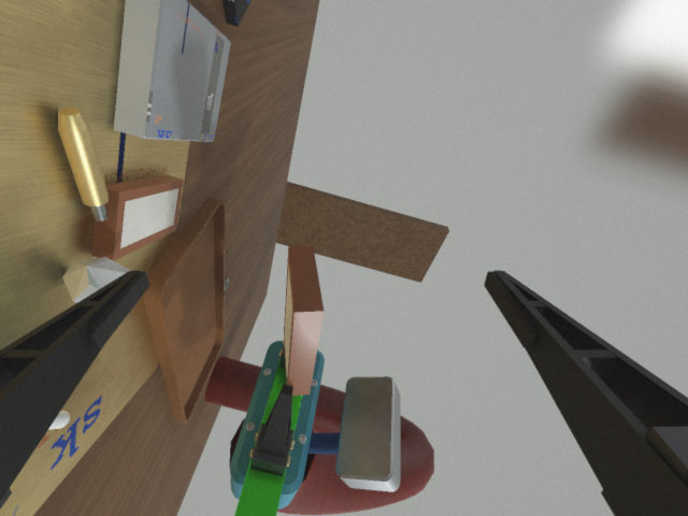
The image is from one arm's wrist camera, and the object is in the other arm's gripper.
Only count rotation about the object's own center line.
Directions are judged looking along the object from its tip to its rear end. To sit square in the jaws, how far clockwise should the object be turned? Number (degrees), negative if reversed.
17
